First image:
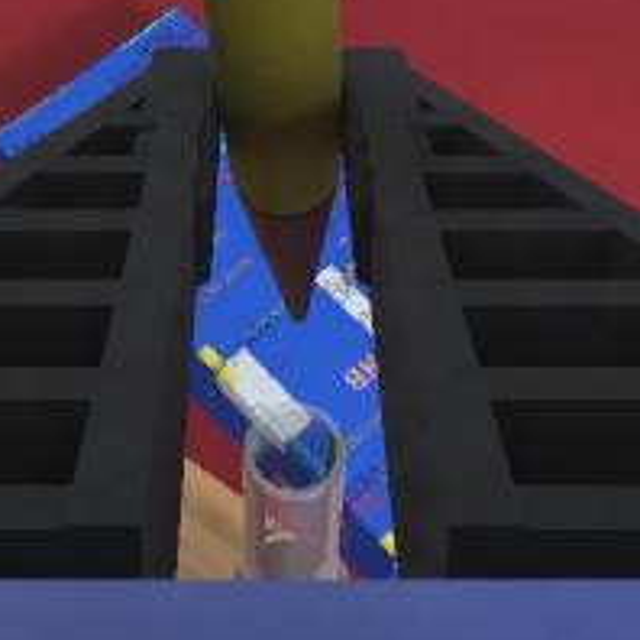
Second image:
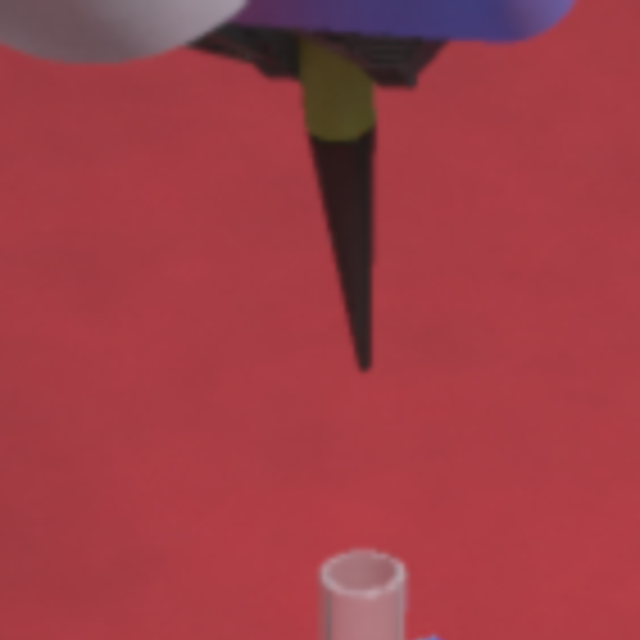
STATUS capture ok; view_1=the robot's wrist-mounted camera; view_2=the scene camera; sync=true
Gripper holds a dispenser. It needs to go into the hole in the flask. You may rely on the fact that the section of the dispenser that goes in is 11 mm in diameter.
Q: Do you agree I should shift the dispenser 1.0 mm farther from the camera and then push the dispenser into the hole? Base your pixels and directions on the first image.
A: Not yet. That move goes the wrong way. Swing the dispenser's top 2° right and 10° farther from the camera, pivoting on its tip. Shift the dispenser 1.0 mm closer to the camera. Then slide it straight in.
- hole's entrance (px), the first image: x=294, y=449
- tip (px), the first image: x=298, y=314
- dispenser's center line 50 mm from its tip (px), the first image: x=284, y=150
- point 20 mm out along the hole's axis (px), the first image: x=296, y=386
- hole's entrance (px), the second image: x=362, y=572
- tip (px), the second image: x=364, y=367
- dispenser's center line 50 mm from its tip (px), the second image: x=338, y=101
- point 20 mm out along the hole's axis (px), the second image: x=362, y=468
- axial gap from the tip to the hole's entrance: 38.2 mm
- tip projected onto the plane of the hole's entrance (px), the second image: x=363, y=569
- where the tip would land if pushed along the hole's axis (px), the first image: x=294, y=442

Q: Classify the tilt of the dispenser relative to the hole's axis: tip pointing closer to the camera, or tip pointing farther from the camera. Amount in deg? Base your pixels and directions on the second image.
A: farther, 9°

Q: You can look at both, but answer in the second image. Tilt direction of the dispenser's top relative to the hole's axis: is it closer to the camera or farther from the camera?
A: closer
